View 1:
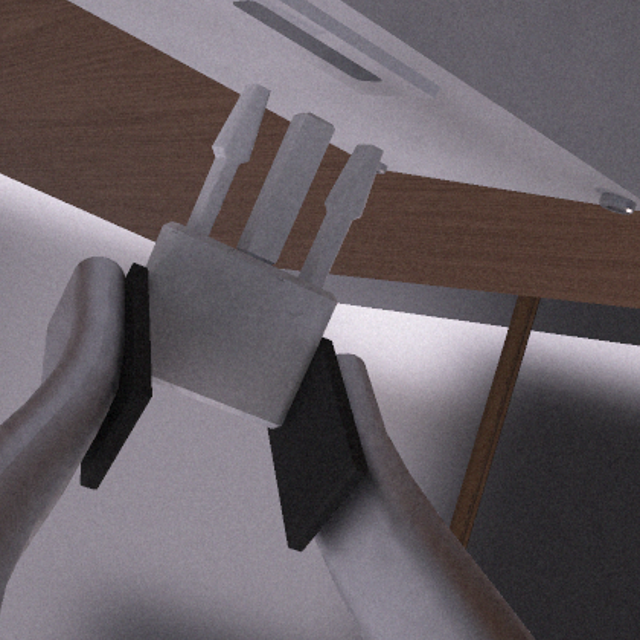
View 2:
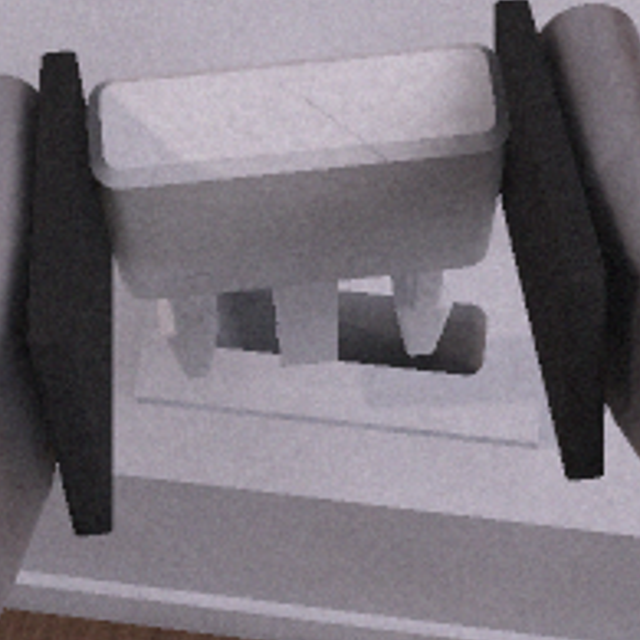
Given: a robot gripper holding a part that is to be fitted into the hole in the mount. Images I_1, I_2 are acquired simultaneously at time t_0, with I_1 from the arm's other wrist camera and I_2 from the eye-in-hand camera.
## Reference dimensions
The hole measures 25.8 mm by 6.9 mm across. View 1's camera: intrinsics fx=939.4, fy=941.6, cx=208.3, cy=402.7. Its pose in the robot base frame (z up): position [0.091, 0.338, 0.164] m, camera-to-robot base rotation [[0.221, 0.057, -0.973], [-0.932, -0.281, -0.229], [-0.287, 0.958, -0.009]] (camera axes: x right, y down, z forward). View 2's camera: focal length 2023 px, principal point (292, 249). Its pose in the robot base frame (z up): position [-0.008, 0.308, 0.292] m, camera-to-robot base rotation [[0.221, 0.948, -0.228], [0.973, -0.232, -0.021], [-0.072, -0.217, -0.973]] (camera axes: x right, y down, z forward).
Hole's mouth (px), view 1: (309, 43)
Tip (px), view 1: (315, 118)
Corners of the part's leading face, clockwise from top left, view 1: (245, 85), (256, 83), (384, 151), (369, 151)
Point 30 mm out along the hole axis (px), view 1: (233, 236)
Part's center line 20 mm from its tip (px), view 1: (259, 247)
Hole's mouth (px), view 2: (346, 326)
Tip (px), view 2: (306, 337)
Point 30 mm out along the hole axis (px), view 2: (336, 196)
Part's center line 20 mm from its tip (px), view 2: (302, 247)
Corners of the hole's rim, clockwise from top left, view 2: (213, 276), (489, 306), (481, 377), (202, 345)
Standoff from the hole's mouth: 10 mm
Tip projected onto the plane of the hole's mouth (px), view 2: (311, 374)
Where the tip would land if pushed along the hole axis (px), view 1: (342, 51)
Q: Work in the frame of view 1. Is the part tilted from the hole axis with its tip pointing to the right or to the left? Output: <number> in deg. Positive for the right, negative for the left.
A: 2
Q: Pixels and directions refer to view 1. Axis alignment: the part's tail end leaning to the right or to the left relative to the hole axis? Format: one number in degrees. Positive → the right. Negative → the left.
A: -2
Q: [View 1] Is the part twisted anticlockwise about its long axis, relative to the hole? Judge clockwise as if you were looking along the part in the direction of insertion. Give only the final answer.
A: Yes
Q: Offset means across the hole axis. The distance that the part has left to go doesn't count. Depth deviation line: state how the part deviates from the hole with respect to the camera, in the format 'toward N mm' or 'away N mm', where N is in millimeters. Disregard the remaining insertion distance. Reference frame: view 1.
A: toward 3 mm
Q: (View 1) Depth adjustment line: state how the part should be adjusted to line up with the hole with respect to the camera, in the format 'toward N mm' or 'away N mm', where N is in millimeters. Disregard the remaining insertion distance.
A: away 3 mm
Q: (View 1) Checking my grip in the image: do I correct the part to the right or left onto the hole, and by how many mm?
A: Left, 5 mm
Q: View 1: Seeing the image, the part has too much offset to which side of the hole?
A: The right
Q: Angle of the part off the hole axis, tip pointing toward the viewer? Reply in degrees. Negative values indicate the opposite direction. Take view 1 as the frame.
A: 0
